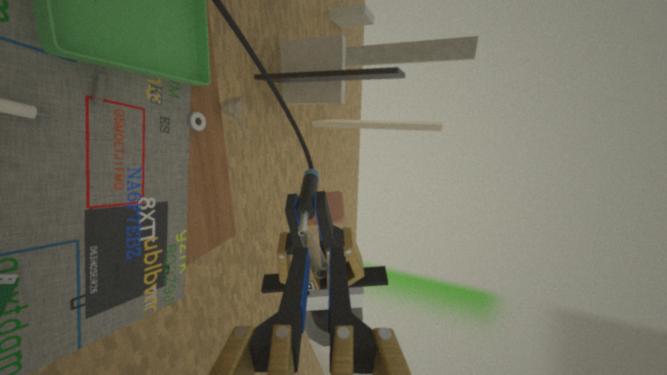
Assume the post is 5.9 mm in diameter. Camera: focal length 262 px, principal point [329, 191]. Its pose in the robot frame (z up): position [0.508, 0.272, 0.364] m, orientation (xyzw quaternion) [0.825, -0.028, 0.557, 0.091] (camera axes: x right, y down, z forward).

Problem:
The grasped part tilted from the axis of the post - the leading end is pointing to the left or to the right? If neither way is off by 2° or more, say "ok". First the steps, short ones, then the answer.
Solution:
Leading end at [307, 235]
30 mm back along its center line: [320, 267]
If it were straight, that would be at [302, 271]
The difference has a component of 17.4 px to the right
At about 1.89 px/mm, that's 17.4 / 1.89 = 9.2 mm
Its tail end leans asin(9.2 / 30) = 18° that way, so its leading end points to the left
So: left

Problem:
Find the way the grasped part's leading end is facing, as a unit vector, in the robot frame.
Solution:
[0.73, 0.24, -0.64]

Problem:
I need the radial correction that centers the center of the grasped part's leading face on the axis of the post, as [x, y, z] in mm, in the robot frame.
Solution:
[-1.4, 0.2, -3.1]

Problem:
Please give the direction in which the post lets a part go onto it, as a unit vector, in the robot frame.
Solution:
[0.88, 0.32, -0.36]

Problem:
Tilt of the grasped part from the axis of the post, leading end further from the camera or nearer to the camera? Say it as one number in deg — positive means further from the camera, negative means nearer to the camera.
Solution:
+6

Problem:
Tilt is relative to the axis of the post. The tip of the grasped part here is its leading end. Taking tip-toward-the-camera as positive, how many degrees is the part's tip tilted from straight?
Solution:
-6 degrees

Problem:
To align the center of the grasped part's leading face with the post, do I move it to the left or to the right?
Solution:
left

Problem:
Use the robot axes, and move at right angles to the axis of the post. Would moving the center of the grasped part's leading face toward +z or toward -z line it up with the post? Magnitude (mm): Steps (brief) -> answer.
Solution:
Move to the right ≈ -3.4 mm, along [0.41, -0.10, 0.90]
Move further from the camera ≈ 0.2 mm, along [0.25, -0.94, -0.22]
z: -3.4 × 0.9 + 0.2 × -0.22 = -3.1 mm
So: -z, 3.1 mm
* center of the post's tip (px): [301, 233]
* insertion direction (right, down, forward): [0.01, -0.48, 0.87]
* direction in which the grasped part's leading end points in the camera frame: [-0.31, -0.42, 0.85]
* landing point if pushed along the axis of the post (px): [307, 233]
